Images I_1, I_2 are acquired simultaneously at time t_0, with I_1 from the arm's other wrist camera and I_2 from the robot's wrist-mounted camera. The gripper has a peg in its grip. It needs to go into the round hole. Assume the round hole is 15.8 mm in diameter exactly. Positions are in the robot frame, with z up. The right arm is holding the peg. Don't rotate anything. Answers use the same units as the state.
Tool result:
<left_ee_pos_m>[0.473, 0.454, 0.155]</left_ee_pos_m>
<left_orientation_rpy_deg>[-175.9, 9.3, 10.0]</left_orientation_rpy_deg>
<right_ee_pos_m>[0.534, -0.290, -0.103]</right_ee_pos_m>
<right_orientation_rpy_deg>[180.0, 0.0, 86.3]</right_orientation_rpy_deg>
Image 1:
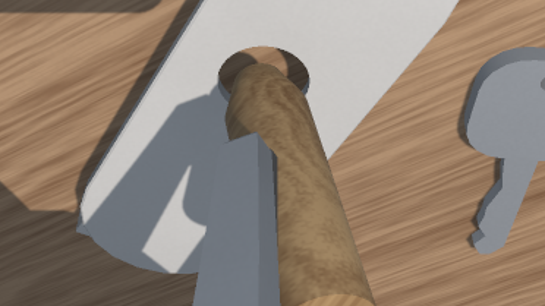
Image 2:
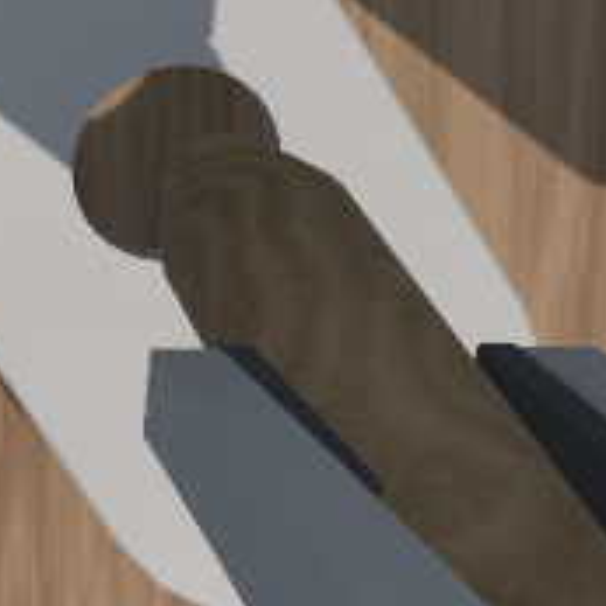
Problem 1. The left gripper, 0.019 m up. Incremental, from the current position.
[0.000, 0.000, 0.019]

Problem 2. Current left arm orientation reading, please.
[-175.9, 9.3, 10.0]

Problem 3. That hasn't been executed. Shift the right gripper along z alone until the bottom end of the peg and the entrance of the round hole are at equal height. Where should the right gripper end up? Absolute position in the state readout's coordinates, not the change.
[0.534, -0.290, -0.106]
